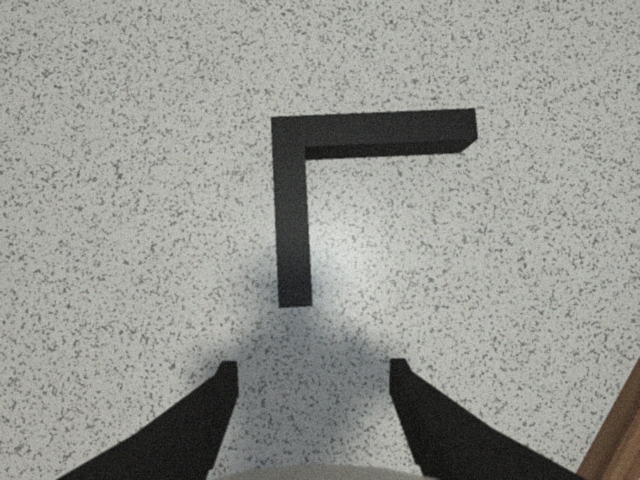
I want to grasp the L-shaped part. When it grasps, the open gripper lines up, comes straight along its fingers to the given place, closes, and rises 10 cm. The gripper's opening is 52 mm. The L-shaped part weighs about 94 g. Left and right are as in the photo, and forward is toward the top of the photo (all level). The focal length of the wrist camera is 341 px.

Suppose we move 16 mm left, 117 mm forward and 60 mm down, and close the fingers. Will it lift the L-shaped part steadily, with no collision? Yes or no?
No

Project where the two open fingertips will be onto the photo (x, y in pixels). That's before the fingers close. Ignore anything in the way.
(237, 123) and (332, 123)

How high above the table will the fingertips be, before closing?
38 mm

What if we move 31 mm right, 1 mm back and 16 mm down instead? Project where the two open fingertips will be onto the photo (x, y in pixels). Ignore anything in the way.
(327, 365) and (458, 363)

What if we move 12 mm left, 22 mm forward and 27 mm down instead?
(226, 306) and (347, 304)

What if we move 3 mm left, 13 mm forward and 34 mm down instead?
(248, 324) and (364, 323)
